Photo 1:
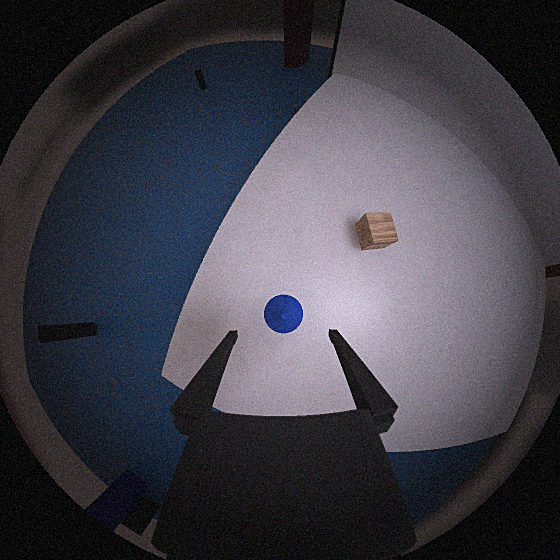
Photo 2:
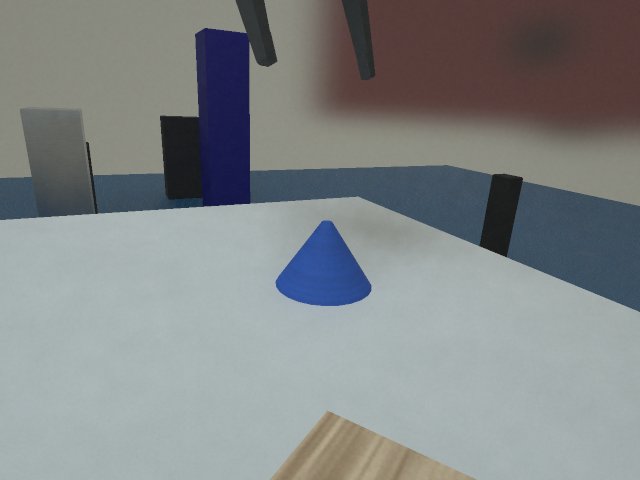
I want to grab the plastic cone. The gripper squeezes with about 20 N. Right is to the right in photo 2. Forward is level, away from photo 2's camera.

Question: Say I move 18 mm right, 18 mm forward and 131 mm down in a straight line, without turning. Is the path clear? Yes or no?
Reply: No
